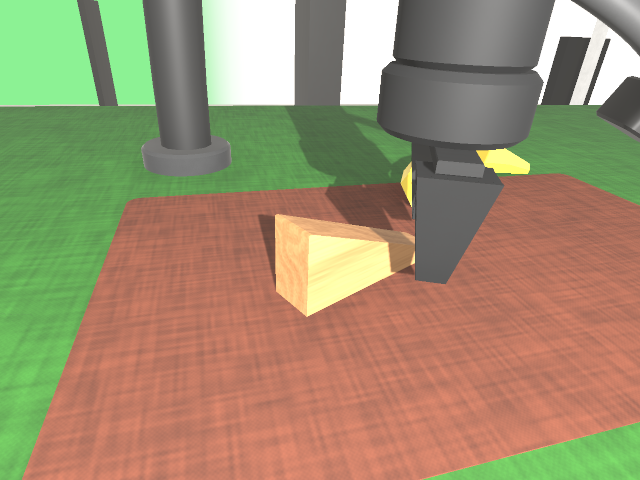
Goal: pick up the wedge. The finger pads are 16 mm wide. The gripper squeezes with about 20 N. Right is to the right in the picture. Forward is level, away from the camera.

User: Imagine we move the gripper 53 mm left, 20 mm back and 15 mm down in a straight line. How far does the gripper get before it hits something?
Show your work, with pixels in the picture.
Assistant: Path of the gripper's tip: (426, 245) to (340, 280)
Height above the table: 20 mm to 5 mm
After 22 mm, a finger hits the wedge at (384, 230).
Answer: About 22 mm
